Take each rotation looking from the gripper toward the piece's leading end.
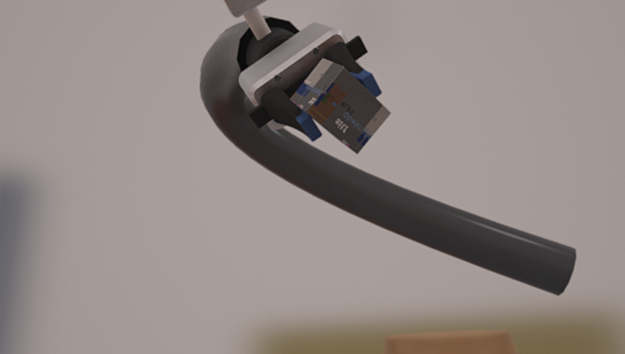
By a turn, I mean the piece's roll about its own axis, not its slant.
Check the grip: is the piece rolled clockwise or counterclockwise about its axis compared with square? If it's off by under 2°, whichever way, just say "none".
Clockwise
